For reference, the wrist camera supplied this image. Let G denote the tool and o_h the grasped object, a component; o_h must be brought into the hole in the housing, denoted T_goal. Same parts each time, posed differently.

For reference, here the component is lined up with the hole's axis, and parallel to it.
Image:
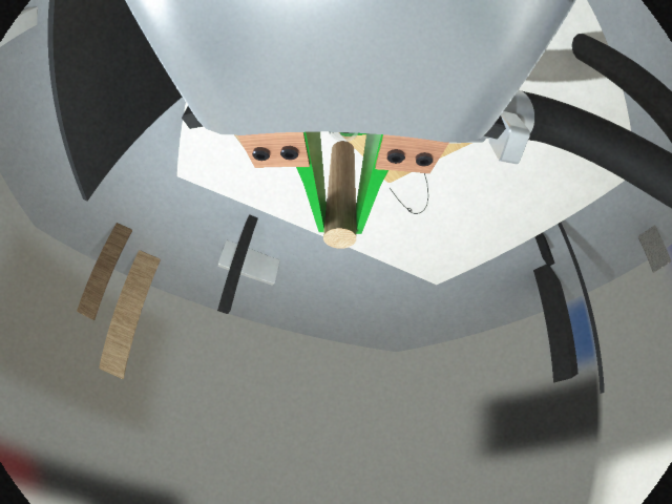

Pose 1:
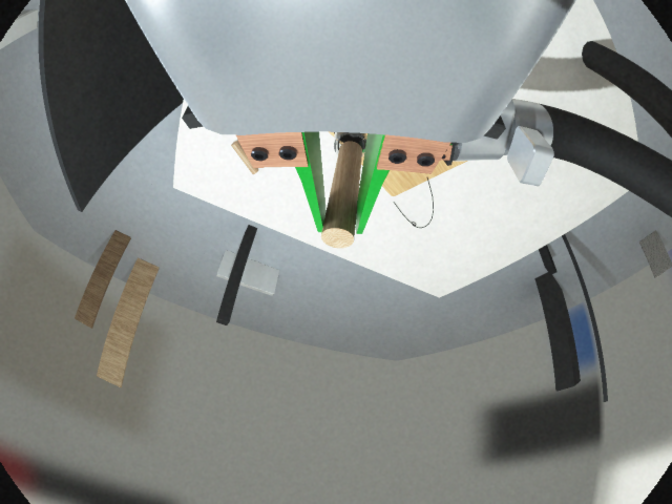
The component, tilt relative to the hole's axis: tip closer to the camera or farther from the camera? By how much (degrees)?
2 deg closer
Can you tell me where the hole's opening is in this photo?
(351, 147)
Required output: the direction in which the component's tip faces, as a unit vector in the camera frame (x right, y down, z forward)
[0.12, -0.83, 0.55]
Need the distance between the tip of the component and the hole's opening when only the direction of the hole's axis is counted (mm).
2.7

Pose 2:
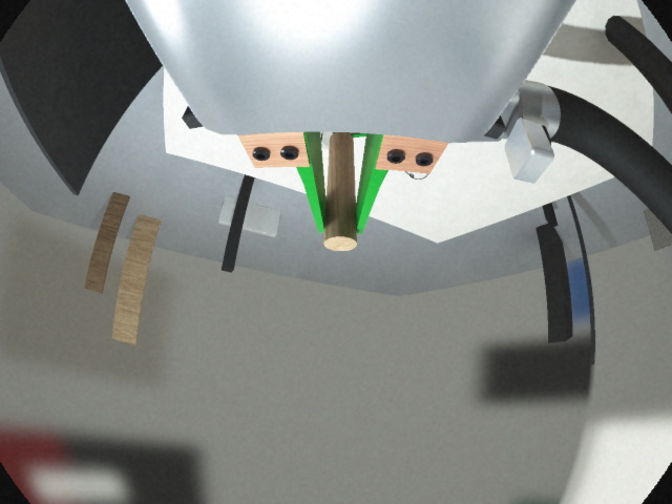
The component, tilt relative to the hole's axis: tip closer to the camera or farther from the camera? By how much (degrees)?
4 deg farther
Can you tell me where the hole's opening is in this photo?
(335, 139)
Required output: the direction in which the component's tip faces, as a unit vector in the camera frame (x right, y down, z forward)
[0.02, -0.91, 0.41]
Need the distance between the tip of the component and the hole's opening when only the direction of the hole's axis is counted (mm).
0.9

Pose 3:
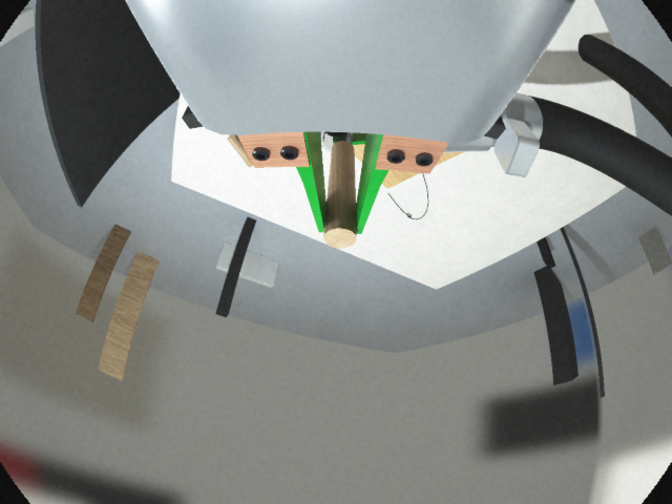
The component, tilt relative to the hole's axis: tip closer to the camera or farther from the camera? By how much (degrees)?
0 deg
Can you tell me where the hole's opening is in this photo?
(335, 140)
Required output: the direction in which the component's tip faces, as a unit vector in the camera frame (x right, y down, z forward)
[0.04, -0.83, 0.55]
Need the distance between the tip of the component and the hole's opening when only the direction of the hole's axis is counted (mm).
11.8

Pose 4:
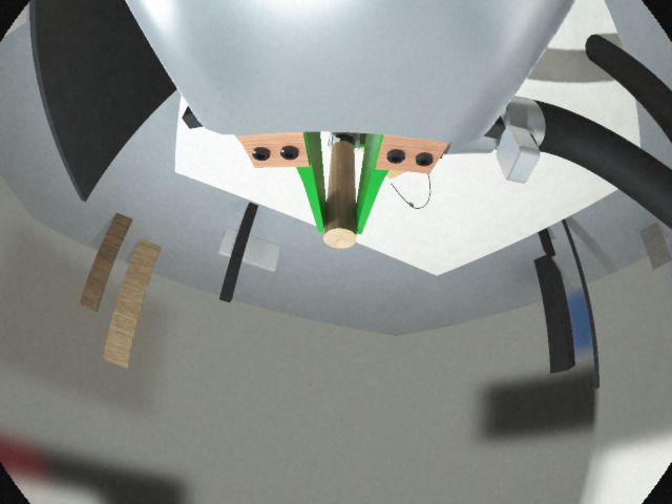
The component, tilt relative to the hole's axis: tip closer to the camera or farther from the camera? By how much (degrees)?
4 deg farther
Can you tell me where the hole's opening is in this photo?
(344, 145)
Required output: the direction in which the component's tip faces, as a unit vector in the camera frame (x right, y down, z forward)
[0.04, -0.83, 0.55]
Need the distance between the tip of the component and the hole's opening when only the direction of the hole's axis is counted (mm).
15.0

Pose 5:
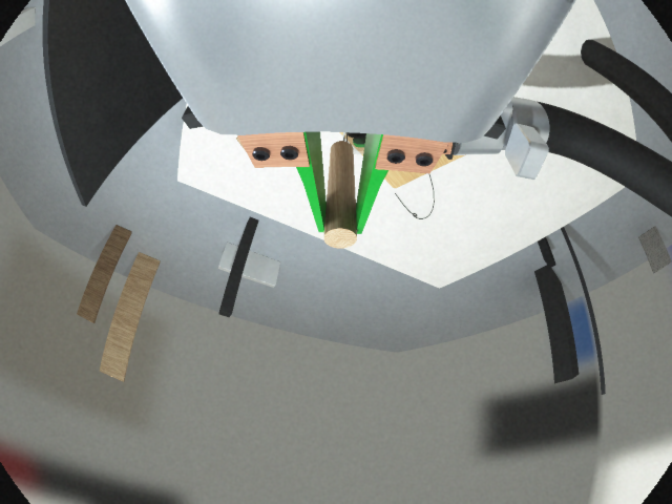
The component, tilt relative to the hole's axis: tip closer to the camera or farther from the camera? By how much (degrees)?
0 deg
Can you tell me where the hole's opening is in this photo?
(359, 141)
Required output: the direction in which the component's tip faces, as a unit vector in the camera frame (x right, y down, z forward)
[0.02, -0.83, 0.55]
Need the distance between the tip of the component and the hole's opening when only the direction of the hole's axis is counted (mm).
17.6

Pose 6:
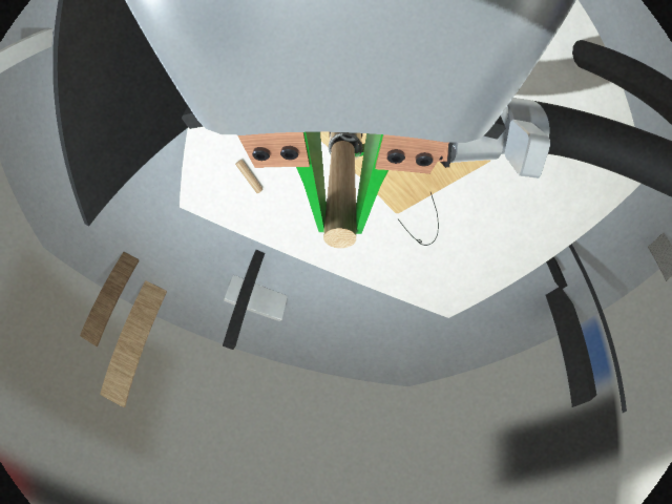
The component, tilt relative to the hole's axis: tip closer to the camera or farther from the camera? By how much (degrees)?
8 deg closer
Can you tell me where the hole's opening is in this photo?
(345, 148)
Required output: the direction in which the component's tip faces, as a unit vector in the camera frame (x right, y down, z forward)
[0.04, -0.83, 0.55]
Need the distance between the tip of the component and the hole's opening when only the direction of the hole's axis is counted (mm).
3.4

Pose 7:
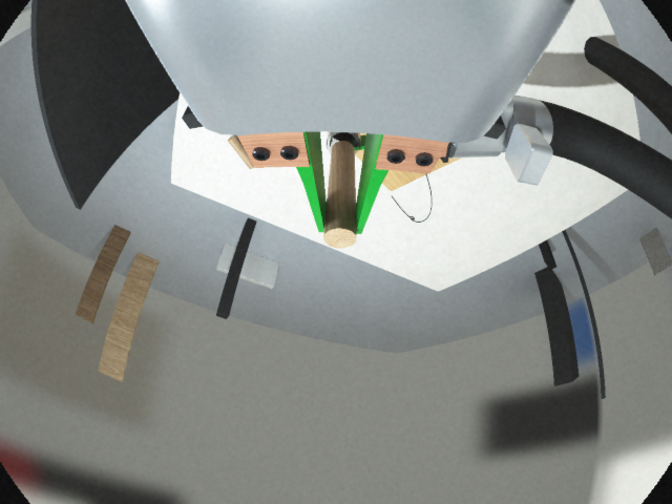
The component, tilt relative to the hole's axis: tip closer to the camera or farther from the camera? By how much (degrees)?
0 deg
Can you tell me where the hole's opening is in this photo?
(343, 145)
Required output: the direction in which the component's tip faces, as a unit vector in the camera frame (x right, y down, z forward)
[0.04, -0.83, 0.55]
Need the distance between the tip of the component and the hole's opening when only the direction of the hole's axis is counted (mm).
0.3
